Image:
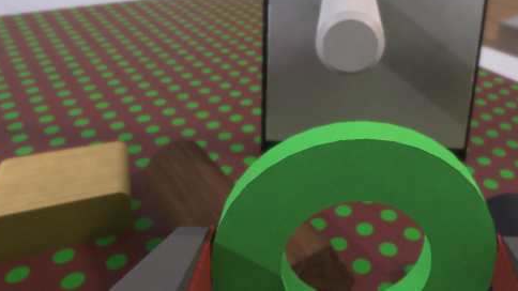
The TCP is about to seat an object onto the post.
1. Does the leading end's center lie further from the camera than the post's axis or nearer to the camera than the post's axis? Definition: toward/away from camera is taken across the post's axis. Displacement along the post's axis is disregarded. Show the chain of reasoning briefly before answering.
Leading end at [355, 240], post at [350, 45]
Gap along the axis ≈ 67.3 mm
Pushed straight on, it lands at [350, 64]
Its miss has a component of 18.9 px further from the camera
Scale that way ≈ 3.33 px/mm
Offset = 18.9 / 3.33 = 5.7 mm
Final answer: Further
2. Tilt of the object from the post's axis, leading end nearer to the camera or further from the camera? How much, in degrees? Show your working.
If it were straight, the object would be seen about 41° from end-on
It's seen about 41° from end-on
Its tail end leans 41 - 41 = 0°
Final answer: 0°
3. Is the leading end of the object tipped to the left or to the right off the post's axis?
Left
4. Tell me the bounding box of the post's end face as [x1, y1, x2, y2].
[322, 19, 378, 71]
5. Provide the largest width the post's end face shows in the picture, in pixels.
56
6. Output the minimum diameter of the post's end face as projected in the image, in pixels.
52
